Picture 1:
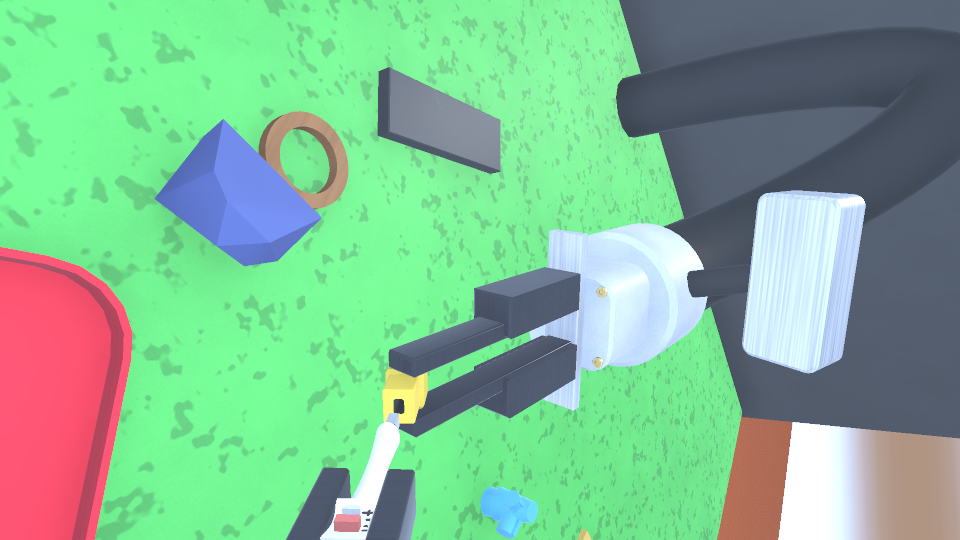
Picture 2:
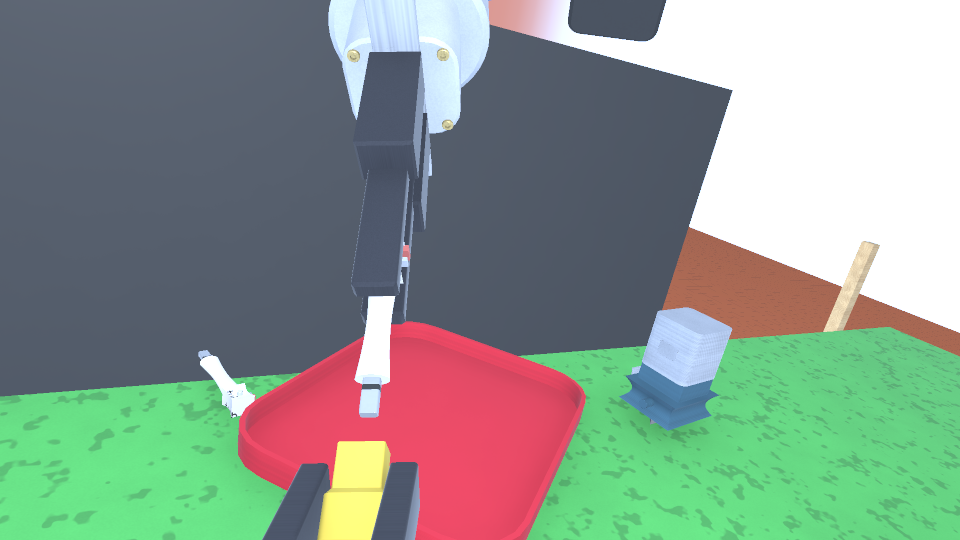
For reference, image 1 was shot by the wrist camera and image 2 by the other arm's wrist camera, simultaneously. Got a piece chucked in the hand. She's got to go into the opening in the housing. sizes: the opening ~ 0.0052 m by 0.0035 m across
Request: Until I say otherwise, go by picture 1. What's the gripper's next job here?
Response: It's lined up and straight, so guide it straight in.
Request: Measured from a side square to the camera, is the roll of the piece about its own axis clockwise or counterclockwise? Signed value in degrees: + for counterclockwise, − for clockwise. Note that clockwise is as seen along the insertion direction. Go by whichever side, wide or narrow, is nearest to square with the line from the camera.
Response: 19.3
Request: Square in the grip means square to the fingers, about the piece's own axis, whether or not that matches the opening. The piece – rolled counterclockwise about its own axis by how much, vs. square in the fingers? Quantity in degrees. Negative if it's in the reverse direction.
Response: 0.0
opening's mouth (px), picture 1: (398, 406)
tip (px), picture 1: (394, 420)
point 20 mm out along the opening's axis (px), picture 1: (387, 439)
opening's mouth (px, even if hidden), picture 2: (364, 448)
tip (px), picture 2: (368, 415)
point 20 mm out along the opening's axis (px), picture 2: (372, 376)
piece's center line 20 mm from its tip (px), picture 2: (375, 348)
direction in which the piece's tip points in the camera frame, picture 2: [0.01, 0.80, -0.59]
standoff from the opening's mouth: 8.9 mm
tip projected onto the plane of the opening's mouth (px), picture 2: (364, 448)
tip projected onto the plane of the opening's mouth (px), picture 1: (398, 406)
